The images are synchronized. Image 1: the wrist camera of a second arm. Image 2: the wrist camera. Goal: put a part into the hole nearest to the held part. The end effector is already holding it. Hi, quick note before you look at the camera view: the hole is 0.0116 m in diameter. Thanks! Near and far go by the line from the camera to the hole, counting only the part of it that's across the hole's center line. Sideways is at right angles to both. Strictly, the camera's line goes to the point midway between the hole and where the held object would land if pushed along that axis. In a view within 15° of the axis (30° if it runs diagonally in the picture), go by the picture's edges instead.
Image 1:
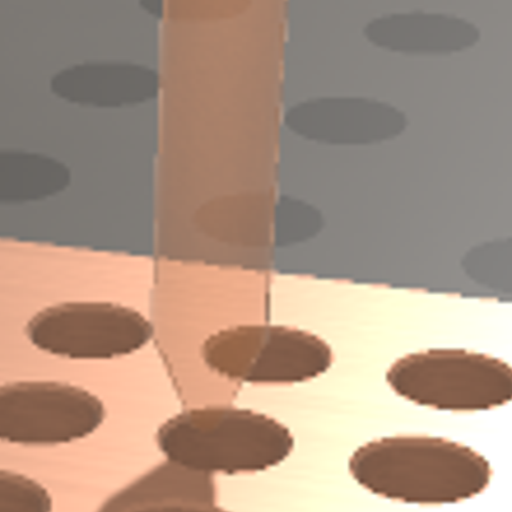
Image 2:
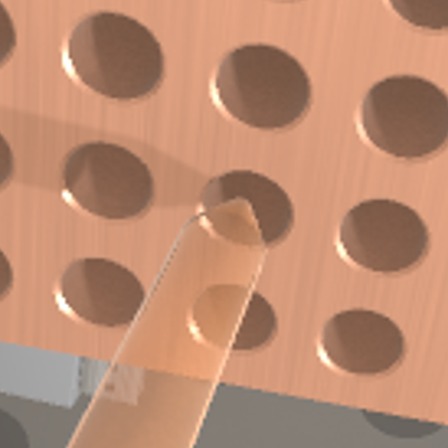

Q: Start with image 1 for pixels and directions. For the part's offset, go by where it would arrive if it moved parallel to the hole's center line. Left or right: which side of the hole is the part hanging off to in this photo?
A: left
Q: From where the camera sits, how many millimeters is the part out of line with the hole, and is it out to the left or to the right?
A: 2 mm, to the left
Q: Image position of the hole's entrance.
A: x=224, y=439
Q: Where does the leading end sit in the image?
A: x=205, y=423
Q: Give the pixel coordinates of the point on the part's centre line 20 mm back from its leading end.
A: x=213, y=233
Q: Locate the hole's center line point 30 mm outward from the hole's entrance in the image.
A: x=238, y=150
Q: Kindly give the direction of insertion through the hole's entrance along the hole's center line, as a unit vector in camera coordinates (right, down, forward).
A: [0.06, 0.87, 0.49]
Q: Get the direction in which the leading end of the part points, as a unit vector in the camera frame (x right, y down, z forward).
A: [0.06, 0.87, 0.49]
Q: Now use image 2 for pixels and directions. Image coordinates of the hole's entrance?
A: x=246, y=211
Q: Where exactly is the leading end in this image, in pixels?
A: x=240, y=206
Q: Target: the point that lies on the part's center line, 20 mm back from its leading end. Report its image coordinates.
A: x=199, y=297
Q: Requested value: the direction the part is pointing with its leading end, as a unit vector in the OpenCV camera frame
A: [0.03, -0.48, 0.87]
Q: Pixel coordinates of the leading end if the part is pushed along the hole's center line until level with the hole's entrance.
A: x=243, y=199
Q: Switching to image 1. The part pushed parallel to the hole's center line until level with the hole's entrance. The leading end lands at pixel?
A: x=204, y=439
